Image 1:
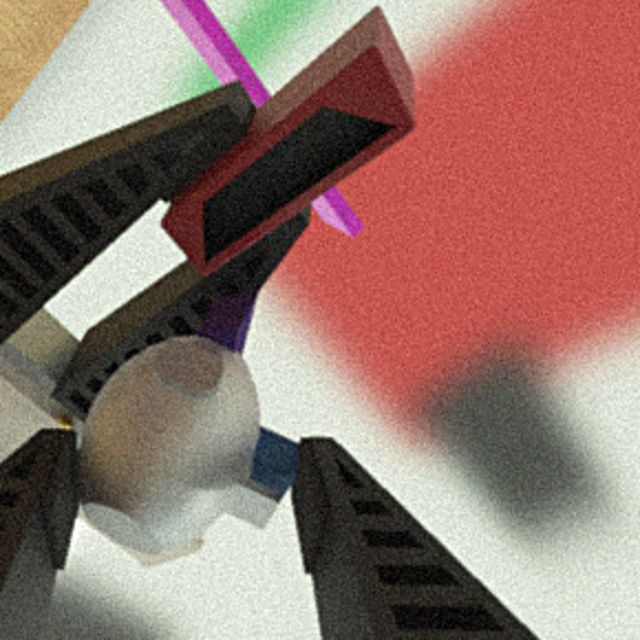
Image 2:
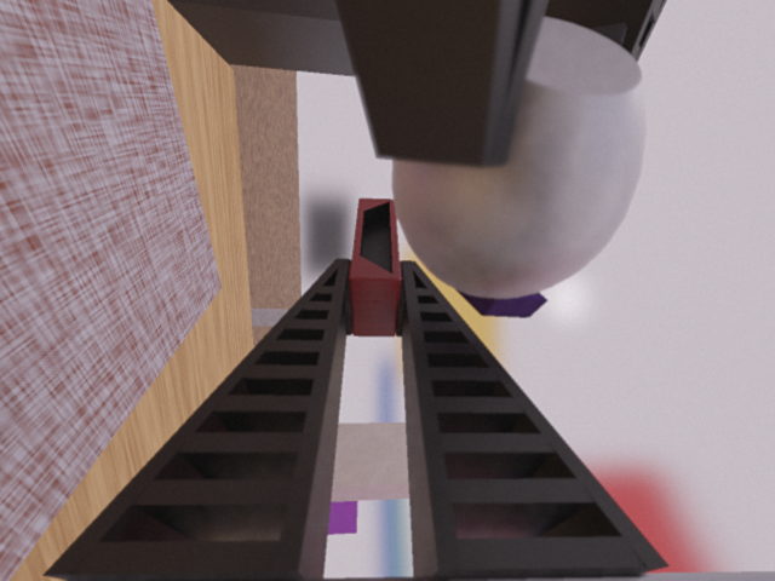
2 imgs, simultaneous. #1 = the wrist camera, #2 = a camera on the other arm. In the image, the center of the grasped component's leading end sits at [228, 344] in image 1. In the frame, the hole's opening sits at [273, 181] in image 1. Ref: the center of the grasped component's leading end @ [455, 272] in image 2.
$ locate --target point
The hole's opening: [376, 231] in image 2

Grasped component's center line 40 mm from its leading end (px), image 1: [138, 503]
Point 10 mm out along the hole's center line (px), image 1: [265, 209]
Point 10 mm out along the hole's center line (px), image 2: [377, 201]
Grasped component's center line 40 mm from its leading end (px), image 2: [532, 103]
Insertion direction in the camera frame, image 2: [-0.04, 0.73, 0.68]
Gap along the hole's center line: 5.0 mm
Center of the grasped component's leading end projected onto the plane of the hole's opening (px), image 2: [452, 288]
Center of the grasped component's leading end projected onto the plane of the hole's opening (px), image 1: [232, 330]
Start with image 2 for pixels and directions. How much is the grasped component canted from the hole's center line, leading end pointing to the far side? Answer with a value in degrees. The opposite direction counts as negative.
+17
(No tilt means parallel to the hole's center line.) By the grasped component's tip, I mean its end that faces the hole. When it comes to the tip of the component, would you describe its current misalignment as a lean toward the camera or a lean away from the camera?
Away
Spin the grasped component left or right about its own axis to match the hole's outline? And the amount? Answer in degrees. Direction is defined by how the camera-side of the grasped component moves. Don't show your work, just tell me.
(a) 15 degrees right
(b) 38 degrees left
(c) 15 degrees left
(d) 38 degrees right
b
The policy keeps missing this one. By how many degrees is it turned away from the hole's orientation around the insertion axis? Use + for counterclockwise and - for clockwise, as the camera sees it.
38°
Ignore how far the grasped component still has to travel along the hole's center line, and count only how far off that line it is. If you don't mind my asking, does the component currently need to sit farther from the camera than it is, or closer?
farther
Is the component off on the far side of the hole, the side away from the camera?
No
